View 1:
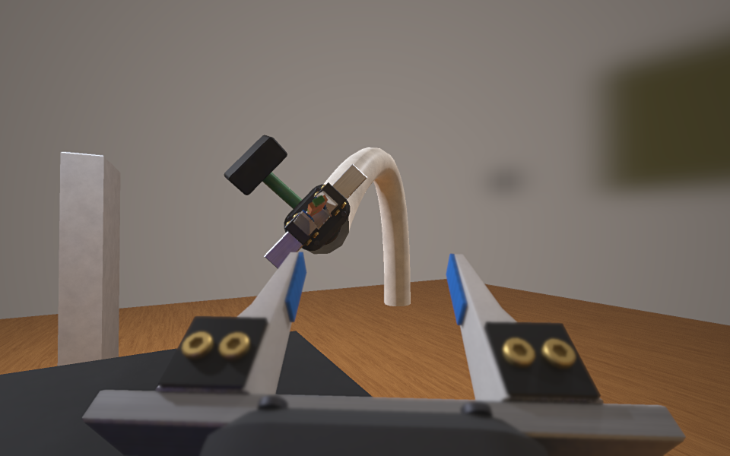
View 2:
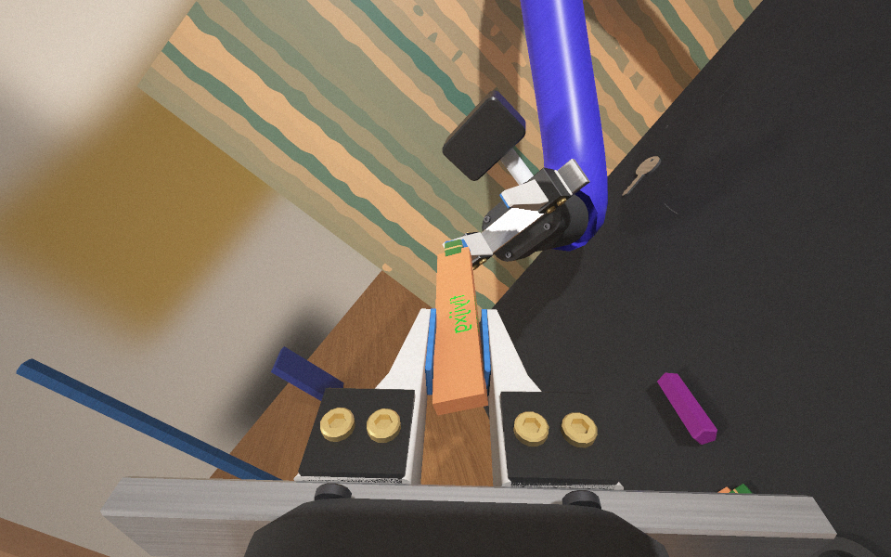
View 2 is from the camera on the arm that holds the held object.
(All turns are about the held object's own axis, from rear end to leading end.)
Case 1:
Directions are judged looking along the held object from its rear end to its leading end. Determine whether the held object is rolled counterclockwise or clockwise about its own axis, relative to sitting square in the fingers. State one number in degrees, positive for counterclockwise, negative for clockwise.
16
